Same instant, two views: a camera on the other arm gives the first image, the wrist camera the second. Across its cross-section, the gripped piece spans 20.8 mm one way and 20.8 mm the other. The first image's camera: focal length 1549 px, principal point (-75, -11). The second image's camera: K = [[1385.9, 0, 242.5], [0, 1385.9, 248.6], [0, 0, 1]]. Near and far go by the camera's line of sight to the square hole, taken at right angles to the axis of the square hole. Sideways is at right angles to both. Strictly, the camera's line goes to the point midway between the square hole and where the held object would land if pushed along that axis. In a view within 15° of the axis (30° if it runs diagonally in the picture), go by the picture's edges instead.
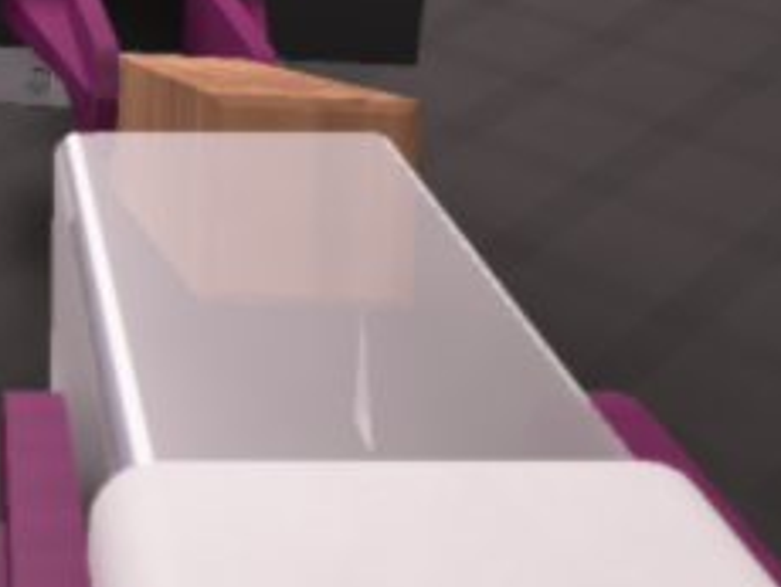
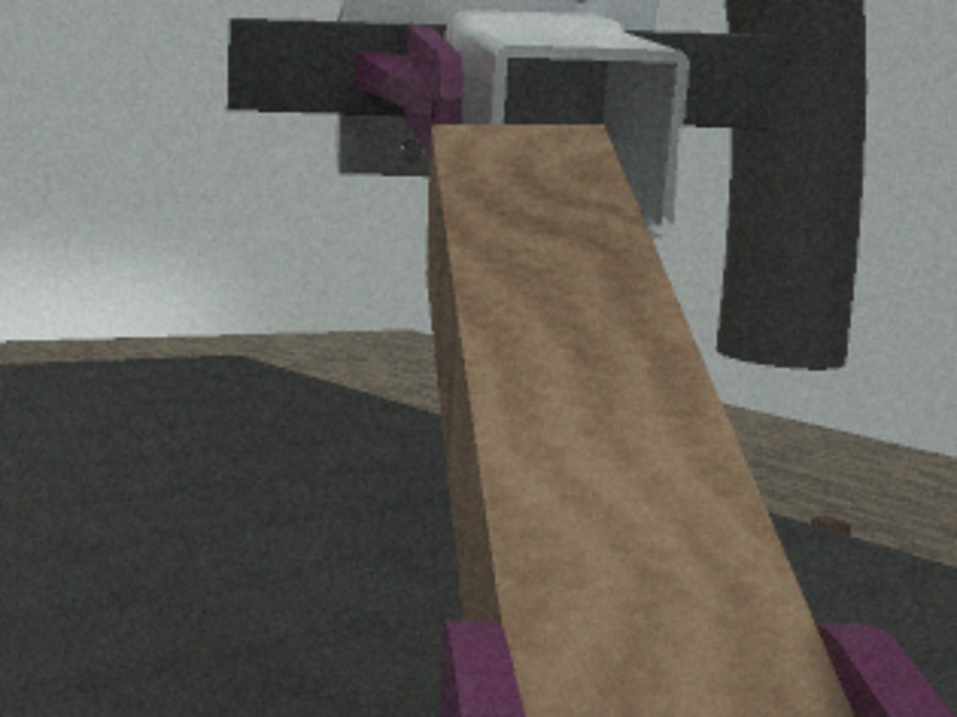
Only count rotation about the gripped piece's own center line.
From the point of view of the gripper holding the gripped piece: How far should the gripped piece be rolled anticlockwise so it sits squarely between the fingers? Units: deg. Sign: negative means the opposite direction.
0

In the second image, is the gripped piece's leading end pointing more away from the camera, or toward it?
Away

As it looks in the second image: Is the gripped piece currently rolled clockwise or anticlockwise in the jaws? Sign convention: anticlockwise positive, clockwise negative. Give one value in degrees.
0

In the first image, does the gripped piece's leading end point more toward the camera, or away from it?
Toward
